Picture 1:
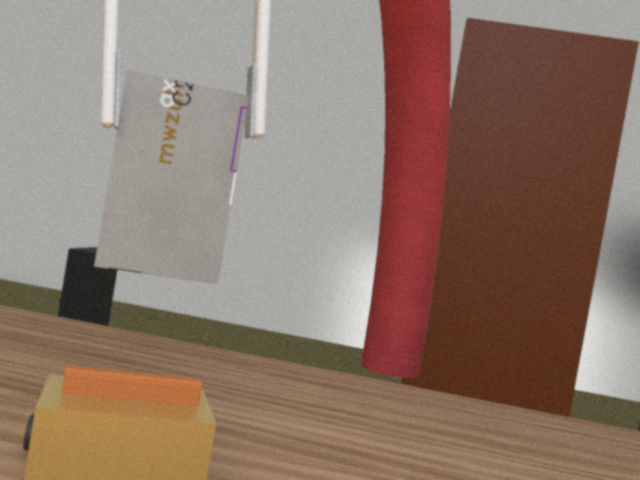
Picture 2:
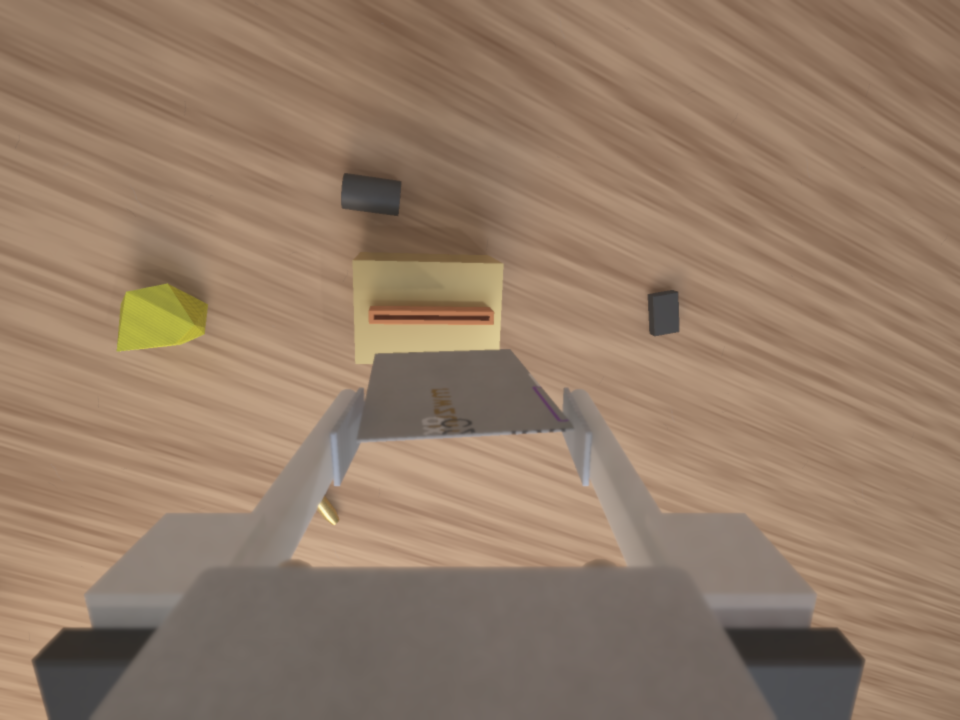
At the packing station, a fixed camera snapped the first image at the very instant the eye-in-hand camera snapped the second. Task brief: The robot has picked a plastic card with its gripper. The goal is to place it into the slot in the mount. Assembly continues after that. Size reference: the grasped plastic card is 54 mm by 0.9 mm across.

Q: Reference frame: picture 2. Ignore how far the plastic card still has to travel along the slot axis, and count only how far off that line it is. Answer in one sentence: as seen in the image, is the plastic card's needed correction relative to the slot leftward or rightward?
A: Its needed correction is leftward.
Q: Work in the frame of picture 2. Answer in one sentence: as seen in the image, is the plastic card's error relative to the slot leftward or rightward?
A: Its error is rightward.
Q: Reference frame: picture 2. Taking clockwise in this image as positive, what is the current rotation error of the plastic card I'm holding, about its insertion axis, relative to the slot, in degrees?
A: -2°
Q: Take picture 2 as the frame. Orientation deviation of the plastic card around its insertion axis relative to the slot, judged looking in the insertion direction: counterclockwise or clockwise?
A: counterclockwise
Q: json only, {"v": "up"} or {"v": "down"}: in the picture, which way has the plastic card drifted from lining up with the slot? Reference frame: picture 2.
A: {"v": "down"}
